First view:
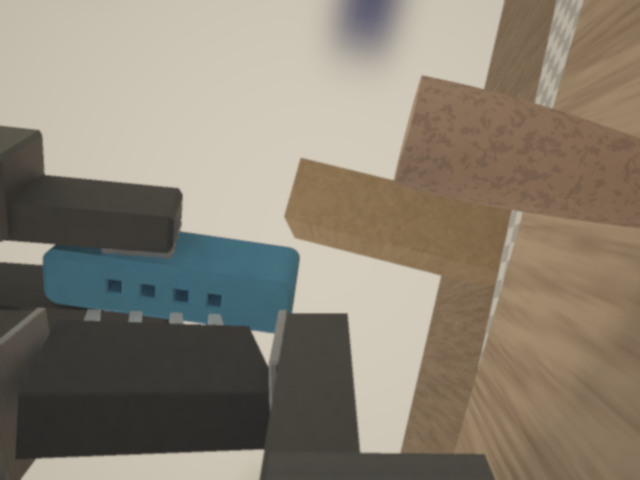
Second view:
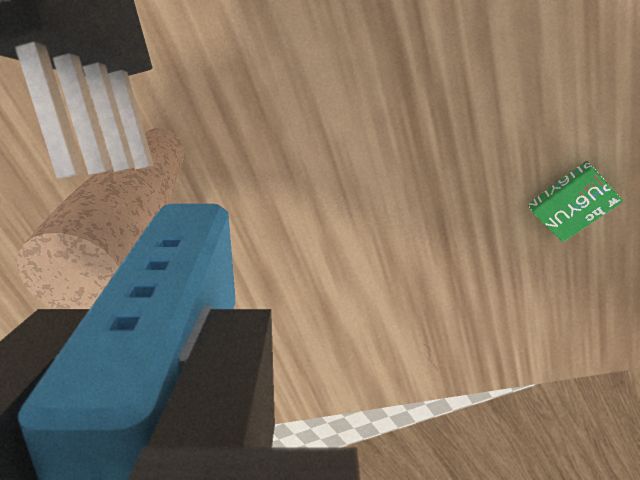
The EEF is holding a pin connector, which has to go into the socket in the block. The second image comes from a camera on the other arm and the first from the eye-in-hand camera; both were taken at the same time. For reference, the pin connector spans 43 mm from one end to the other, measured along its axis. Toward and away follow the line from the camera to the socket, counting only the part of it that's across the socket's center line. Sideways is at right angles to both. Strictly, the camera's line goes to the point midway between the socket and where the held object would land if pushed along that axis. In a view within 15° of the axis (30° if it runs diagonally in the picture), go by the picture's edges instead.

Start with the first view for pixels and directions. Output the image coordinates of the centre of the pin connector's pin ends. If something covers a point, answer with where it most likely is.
[156, 317]

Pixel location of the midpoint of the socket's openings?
[164, 294]

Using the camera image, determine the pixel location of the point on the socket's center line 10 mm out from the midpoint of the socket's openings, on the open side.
[151, 315]

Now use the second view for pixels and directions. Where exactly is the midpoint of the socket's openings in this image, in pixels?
[149, 276]

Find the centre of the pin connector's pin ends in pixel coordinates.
[113, 170]

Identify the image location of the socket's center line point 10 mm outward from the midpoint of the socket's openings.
[139, 217]

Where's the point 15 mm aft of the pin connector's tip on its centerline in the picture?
[82, 67]

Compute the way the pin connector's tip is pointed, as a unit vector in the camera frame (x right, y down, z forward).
[0.23, 0.96, 0.16]

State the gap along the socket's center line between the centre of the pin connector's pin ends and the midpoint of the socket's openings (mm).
16

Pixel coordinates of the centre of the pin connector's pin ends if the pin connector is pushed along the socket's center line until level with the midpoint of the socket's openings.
[130, 267]

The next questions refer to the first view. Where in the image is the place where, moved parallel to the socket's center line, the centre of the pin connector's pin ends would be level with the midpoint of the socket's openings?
[177, 281]

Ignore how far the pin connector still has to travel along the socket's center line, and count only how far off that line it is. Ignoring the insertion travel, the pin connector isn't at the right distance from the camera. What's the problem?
It's too close to the camera.

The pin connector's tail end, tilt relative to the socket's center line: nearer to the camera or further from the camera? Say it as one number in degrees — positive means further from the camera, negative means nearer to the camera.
-19.4

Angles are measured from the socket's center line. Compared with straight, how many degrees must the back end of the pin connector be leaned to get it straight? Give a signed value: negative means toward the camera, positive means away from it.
+19.4°

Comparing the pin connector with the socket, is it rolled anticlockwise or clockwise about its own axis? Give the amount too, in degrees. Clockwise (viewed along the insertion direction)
1.3 degrees clockwise

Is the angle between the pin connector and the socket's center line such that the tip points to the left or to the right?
Left

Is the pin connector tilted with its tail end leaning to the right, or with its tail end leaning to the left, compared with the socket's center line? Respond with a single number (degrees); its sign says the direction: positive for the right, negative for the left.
9.3

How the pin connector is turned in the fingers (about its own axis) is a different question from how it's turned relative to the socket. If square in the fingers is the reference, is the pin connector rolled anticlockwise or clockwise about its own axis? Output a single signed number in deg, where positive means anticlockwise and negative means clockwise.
-7.9

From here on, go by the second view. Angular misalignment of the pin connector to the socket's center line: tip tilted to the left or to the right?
Right

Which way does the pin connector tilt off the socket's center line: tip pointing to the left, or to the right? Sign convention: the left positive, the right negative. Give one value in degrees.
-6.5
